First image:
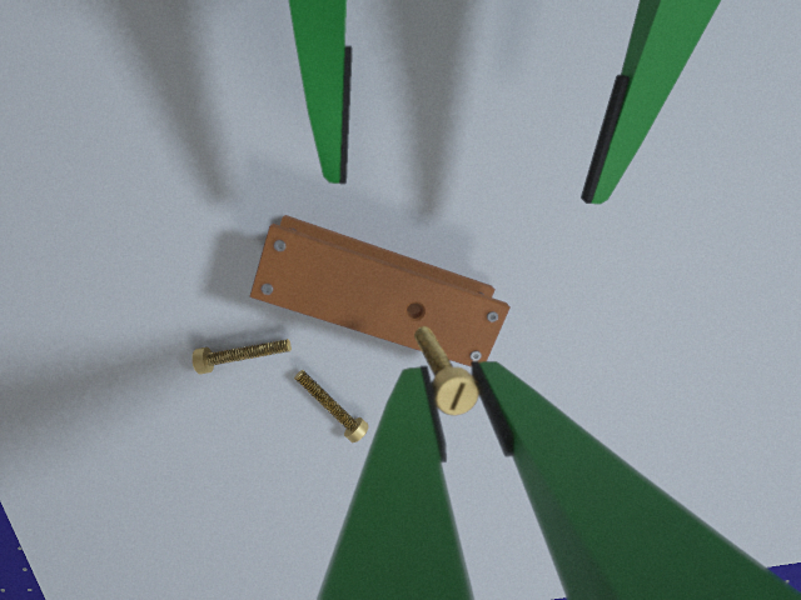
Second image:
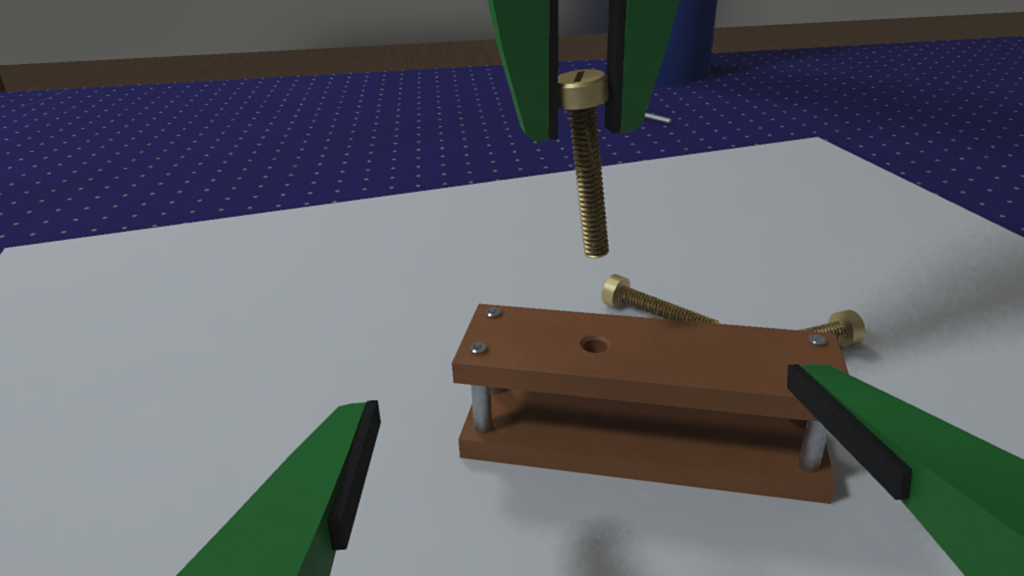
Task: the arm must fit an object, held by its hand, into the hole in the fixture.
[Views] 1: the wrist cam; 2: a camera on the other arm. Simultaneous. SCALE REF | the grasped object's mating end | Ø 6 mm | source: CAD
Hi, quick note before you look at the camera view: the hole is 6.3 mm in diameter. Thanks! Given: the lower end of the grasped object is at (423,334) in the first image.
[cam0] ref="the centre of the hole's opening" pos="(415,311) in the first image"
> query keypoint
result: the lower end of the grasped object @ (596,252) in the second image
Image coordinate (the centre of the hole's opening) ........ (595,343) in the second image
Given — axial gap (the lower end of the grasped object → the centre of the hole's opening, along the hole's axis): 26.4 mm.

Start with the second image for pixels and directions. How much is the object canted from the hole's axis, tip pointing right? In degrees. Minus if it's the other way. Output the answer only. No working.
7

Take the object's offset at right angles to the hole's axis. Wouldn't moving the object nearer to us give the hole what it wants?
No

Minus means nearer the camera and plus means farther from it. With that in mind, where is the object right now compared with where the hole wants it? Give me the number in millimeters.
-1 mm
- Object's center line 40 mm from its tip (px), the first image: (456,394)
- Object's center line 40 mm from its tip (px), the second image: (579,82)
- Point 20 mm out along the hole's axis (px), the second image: (597,274)
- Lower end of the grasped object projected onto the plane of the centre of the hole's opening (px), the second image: (593,345)
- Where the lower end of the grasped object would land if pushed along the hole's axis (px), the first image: (416,309)

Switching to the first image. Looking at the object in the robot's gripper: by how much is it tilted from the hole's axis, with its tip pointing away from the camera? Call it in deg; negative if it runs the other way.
-3

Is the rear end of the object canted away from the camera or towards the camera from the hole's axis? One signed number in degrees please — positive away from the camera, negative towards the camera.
3
